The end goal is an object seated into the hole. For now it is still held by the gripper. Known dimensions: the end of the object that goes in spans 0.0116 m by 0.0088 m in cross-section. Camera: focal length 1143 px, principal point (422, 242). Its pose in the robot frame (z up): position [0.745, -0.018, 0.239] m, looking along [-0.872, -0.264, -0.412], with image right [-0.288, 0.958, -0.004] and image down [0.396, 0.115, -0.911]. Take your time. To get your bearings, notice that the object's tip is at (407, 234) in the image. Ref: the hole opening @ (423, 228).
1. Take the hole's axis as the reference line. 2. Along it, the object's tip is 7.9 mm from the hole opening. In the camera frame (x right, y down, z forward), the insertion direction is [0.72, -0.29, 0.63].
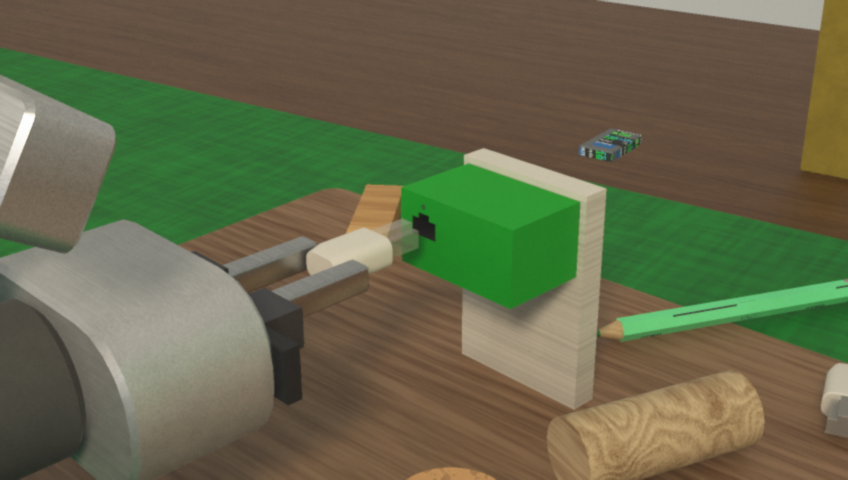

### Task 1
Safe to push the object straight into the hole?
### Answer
Yes. It's lined up and straight, so push it straight in.
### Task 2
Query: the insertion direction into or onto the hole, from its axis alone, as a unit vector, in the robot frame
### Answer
[-0.87, 0.49, 0.00]
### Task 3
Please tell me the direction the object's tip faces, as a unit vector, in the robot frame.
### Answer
[-0.87, 0.49, 0.00]
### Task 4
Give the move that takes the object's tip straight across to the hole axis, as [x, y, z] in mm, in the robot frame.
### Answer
[0.0, 0.0, -0.1]
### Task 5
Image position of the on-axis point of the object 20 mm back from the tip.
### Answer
(366, 250)
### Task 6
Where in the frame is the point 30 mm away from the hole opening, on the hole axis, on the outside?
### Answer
(361, 252)
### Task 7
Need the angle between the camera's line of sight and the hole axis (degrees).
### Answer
51
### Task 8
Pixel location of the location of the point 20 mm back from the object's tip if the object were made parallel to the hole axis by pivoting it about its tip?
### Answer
(366, 250)
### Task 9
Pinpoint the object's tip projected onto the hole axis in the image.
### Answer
(407, 234)
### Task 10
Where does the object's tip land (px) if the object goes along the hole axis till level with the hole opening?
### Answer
(423, 228)
